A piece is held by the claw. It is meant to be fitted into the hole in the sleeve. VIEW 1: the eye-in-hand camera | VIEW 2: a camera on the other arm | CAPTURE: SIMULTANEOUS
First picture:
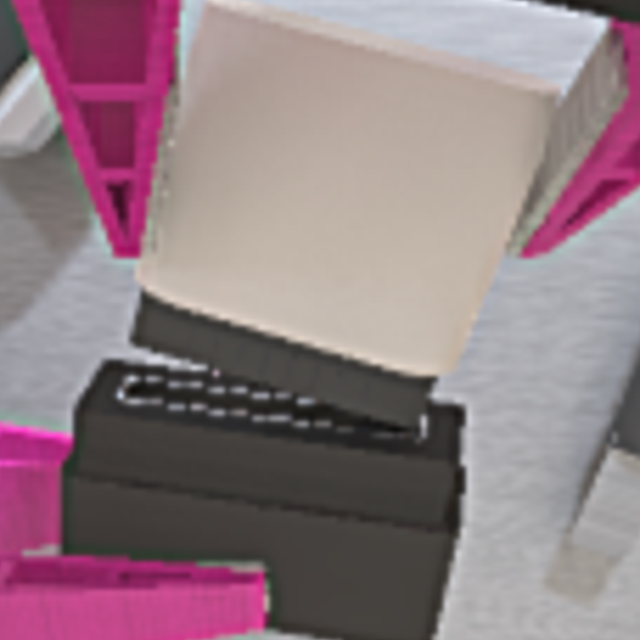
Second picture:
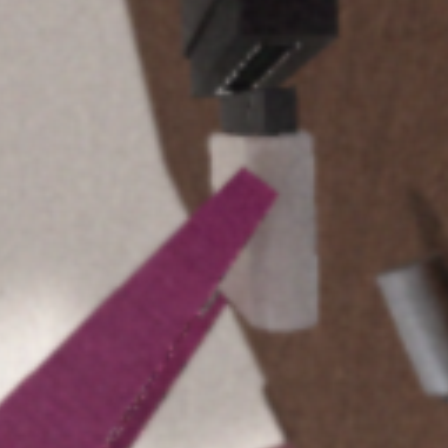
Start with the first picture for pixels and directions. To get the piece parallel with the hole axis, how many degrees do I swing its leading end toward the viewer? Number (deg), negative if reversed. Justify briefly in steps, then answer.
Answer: If it were straight, the piece would be seen about 65° from end-on
It's seen about 68° from end-on
Its rear end leans 68 - 65 = 3° away from the viewer, so its leading end points toward the viewer
Answer: -3
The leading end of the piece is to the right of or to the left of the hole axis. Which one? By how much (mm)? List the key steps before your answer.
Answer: Leading end at (272, 381), hole at (269, 407)
Gap along the axis ≈ 3.1 mm
Pushed straight in, it lands at (269, 407)
Its miss has a component of 0.0 px to the left
Scale that way ≈ 9.21 px/mm
Offset = 0.0 / 9.21 = 0.0 mm
Answer: 0.0 mm
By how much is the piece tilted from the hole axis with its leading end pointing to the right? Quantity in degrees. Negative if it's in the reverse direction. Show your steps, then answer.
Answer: Leading end at (272, 381)
30 mm back along its center line: (365, 92)
If it were straight, that would be at (306, 88)
The difference has a component of 59.5 px to the right
At about 10.78 px/mm, that's 59.5 / 10.78 = 5.5 mm
Its rear end leans asin(5.5 / 30) = 11° that way, so its leading end points to the left
Answer: -11
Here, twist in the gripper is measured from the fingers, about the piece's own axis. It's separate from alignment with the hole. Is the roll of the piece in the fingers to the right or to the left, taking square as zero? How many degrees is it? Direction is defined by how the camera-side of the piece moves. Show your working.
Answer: Across its leading end, its midline runs from (132, 338) to (417, 424)
Square in the fingers, that would run from (128, 354) to (412, 406)
So it's rolled about 17° to the left
Answer: 17° left
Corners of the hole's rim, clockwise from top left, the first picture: (131, 378), (422, 416), (419, 437), (121, 397)
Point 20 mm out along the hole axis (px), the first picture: (290, 226)
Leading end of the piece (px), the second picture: (253, 91)
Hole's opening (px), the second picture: (253, 71)
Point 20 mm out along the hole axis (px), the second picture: (254, 197)
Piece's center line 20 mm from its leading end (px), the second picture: (259, 216)
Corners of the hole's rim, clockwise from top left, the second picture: (262, 43), (298, 43), (246, 93), (218, 93)
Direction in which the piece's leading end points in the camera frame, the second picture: [-0.08, -0.99, -0.15]
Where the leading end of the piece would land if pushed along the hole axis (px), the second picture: (253, 71)
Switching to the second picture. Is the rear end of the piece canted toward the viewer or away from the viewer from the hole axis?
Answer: Away
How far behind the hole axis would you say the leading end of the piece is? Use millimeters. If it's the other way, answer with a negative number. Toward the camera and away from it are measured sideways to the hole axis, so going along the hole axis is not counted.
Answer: 0.0
